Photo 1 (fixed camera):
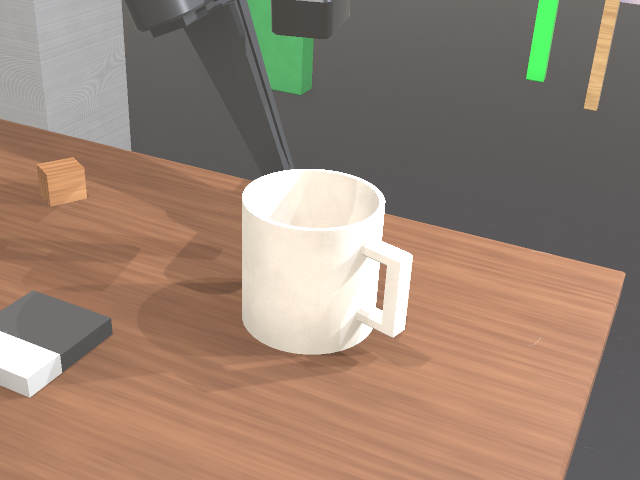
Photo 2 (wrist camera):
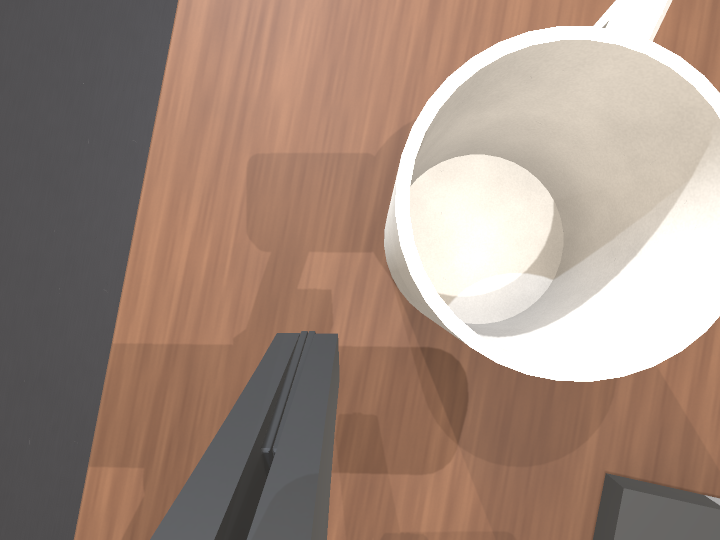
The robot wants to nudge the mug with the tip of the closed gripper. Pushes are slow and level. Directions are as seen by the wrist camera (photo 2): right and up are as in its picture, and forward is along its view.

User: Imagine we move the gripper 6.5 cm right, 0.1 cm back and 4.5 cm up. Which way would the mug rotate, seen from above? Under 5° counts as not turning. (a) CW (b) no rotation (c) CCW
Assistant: b

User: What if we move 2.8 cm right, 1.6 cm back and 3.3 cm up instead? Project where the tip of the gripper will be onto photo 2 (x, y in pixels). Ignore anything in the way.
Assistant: (409, 239)

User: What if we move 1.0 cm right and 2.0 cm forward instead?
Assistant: (346, 339)

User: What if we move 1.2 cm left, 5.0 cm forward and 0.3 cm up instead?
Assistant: (298, 319)

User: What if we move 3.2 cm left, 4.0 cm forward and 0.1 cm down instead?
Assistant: (247, 332)

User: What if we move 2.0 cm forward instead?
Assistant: (317, 340)

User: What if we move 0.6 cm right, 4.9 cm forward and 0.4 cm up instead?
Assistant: (339, 317)
